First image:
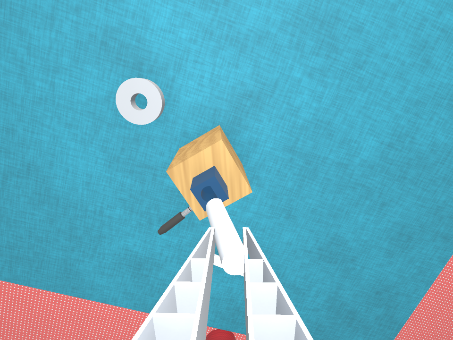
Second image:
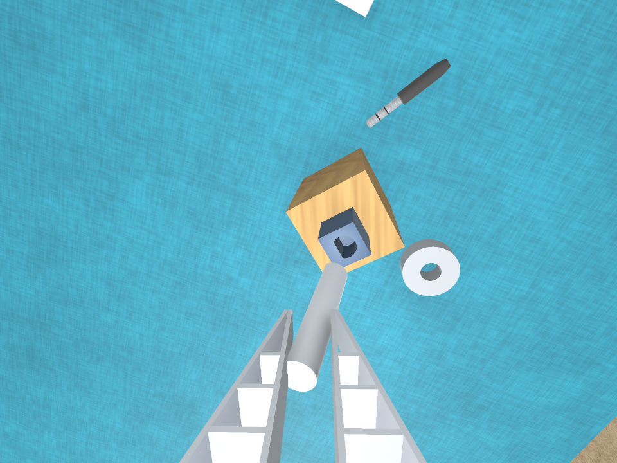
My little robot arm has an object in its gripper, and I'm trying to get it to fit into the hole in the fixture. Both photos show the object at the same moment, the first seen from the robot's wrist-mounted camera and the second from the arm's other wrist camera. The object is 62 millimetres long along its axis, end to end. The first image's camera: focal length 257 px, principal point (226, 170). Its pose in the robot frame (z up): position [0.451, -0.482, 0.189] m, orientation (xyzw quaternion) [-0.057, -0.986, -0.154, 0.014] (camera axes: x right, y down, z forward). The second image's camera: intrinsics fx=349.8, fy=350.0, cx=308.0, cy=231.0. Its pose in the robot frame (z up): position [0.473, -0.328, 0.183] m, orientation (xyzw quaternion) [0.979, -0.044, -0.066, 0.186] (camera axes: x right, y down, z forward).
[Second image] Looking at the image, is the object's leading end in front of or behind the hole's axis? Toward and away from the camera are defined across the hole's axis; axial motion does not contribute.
behind

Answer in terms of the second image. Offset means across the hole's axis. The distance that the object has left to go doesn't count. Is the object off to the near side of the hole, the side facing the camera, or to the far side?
far

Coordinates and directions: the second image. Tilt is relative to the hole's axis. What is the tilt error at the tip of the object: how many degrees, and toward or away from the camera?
4° toward the camera

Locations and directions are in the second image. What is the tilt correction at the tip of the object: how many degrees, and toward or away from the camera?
4° away from the camera

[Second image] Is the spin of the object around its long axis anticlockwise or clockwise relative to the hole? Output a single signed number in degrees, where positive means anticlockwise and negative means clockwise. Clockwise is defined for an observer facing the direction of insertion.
-29

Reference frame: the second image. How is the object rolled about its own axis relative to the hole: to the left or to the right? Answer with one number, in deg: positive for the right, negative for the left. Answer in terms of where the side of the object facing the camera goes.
+29
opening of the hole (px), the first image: (209, 194)
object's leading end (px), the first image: (215, 207)
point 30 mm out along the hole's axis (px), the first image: (208, 212)
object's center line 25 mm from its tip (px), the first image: (222, 224)
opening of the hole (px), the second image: (344, 247)
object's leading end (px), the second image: (333, 274)
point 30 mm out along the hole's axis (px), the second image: (343, 273)
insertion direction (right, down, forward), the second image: [0.11, -0.37, 0.92]
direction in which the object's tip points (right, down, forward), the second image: [0.25, -0.42, 0.87]
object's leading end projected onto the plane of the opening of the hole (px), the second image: (336, 250)
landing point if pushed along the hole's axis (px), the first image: (215, 191)
